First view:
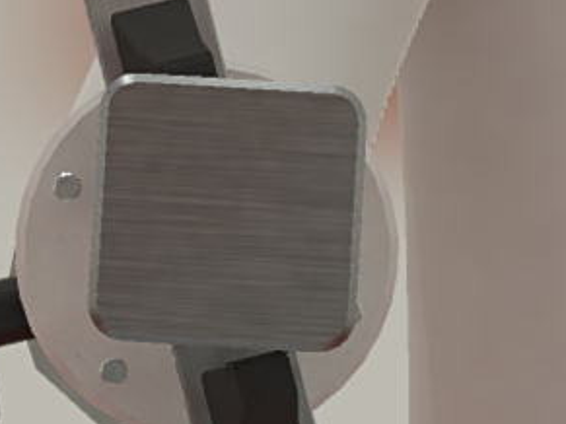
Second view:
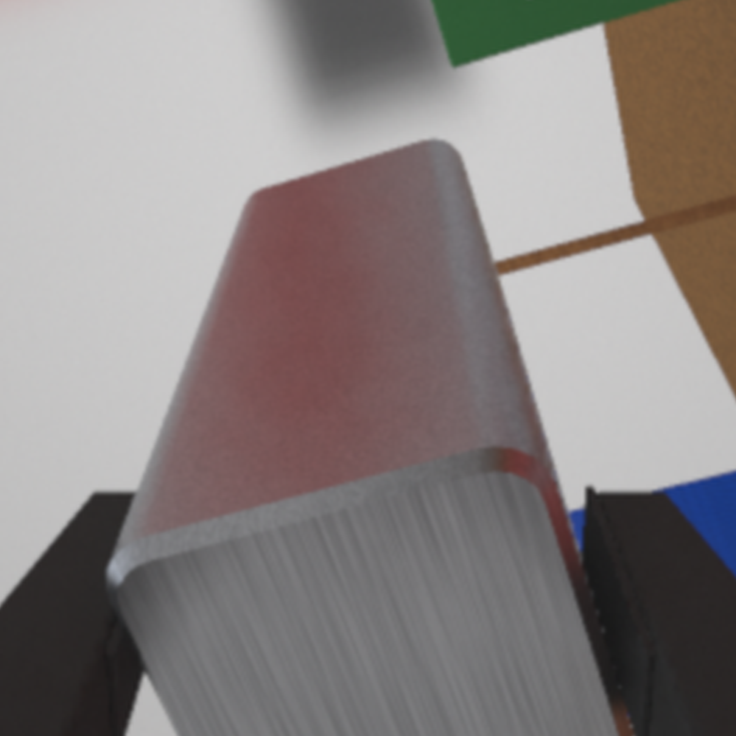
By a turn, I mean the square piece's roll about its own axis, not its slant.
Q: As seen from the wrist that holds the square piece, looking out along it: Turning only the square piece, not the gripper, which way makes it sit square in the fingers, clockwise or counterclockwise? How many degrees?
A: clockwise, 18°
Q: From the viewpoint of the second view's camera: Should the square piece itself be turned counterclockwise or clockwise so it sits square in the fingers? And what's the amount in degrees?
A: clockwise, 18°
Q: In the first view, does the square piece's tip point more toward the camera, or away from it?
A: toward
